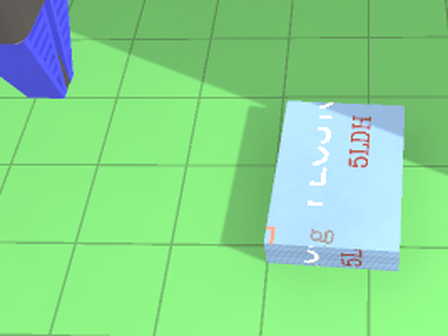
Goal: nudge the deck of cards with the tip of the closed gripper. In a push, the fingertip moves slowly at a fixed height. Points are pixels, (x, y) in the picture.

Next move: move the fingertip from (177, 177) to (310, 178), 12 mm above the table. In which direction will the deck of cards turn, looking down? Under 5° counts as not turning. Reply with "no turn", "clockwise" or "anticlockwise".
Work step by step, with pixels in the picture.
In the picture, it goes mostly right.
The center of mass is at (339, 180).
The push's line passes through the center of mass.
Pushing right, through the center of mass, slides it with almost no turn.
Answer: no turn
